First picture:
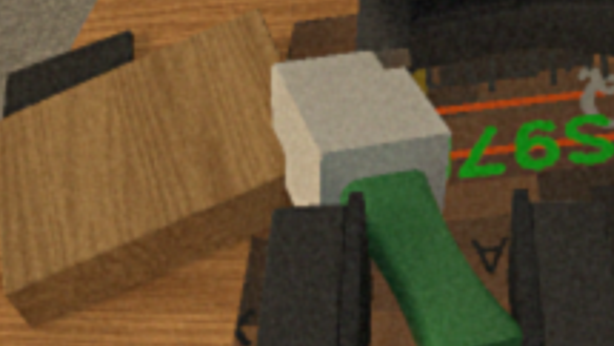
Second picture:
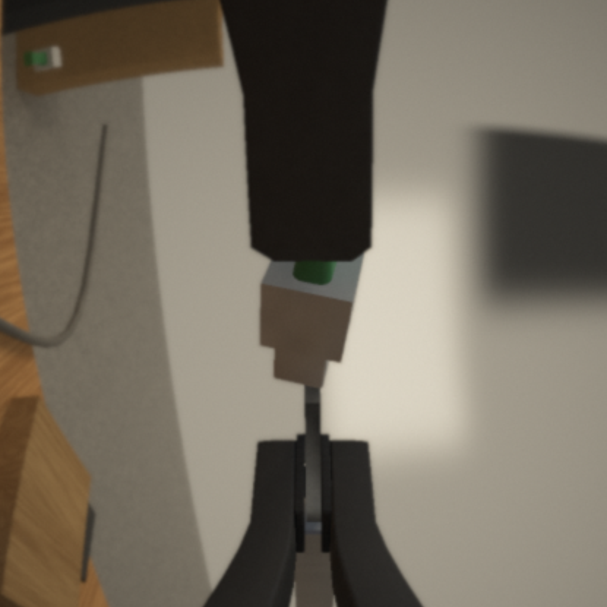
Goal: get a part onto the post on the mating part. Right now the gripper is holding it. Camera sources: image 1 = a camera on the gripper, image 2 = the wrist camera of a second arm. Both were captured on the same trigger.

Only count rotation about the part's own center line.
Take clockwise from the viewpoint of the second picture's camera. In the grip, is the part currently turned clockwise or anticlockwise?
Clockwise
